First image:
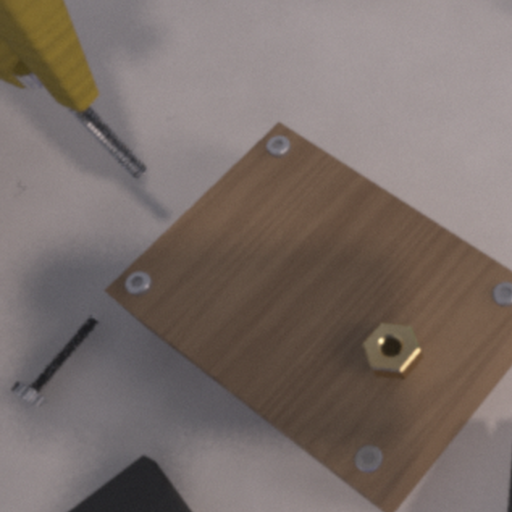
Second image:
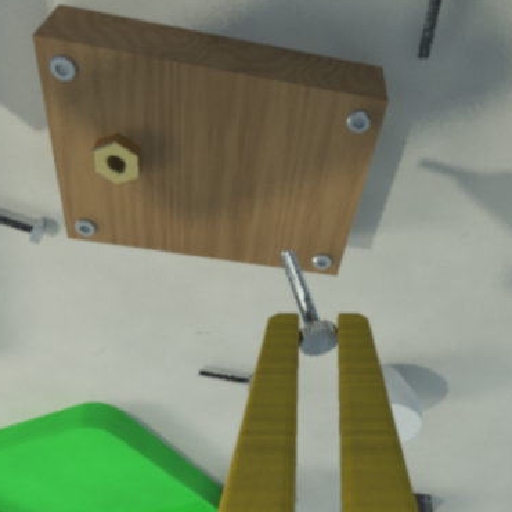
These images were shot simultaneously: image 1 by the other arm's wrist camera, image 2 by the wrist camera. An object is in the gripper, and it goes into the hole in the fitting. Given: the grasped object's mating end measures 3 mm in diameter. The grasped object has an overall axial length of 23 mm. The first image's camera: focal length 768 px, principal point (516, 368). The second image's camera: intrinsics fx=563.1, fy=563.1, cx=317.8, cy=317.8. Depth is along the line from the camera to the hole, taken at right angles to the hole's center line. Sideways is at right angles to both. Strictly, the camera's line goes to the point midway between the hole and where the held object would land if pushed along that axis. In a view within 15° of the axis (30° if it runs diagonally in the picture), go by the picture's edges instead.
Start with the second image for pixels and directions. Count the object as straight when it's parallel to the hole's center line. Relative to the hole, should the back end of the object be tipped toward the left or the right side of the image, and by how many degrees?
Toward the left side, 16 degrees

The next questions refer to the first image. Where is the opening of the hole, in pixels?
(390, 345)

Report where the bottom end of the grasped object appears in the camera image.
(140, 172)

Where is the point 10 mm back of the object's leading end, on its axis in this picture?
(97, 127)

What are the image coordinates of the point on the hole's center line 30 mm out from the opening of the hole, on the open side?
(355, 270)

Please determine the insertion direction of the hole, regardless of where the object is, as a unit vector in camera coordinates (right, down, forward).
[0.04, 0.37, 0.93]

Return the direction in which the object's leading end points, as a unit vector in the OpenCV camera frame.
[0.27, 0.50, 0.82]

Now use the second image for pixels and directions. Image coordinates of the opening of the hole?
(115, 164)

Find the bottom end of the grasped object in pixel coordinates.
(287, 255)

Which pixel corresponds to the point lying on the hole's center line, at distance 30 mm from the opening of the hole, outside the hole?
(78, 248)

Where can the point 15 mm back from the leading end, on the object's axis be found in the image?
(308, 310)

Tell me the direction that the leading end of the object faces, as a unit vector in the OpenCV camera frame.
[-0.28, -0.73, 0.62]

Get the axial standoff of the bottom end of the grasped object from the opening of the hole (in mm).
32.0

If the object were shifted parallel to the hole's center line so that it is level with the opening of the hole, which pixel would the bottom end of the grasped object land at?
(292, 165)

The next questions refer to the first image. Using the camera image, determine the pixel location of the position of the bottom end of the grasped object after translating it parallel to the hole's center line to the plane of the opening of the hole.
(216, 267)
